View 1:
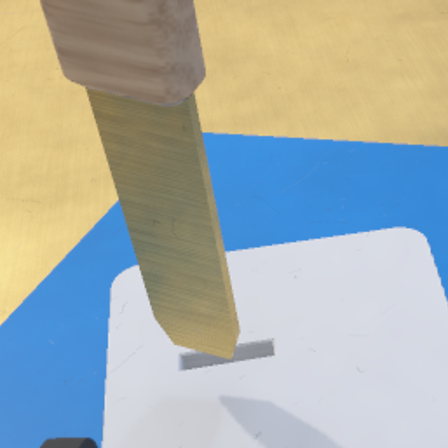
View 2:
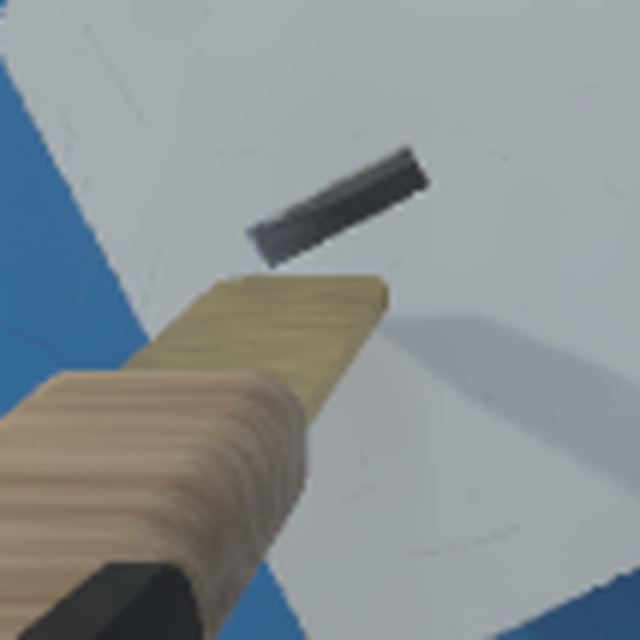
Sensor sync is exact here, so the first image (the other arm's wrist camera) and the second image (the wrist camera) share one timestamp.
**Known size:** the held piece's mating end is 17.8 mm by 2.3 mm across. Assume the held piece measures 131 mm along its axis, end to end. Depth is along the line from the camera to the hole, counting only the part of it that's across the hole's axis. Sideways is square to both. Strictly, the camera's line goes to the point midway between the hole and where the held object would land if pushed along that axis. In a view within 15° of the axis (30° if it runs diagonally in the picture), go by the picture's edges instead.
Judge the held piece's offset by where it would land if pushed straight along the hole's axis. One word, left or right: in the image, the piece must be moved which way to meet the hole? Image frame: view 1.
right
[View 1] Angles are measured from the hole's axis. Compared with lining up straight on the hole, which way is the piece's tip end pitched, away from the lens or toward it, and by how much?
Away from the lens, 7°
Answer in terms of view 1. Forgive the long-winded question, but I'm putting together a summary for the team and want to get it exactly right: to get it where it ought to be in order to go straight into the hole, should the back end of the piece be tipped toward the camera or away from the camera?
Away
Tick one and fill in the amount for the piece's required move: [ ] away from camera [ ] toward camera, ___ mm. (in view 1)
Away from camera, 5.1 mm
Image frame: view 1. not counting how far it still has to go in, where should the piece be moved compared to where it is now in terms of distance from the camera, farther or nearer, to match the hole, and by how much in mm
farther, 5.1 mm
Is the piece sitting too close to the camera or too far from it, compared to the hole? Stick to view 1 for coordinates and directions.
Too close
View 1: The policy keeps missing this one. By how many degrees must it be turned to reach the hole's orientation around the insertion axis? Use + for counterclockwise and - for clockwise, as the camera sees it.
28°
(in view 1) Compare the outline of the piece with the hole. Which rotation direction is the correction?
Counterclockwise
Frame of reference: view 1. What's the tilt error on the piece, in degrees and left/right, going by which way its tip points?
3° left
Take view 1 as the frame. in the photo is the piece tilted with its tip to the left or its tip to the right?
left
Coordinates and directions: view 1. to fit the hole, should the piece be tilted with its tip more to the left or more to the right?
right
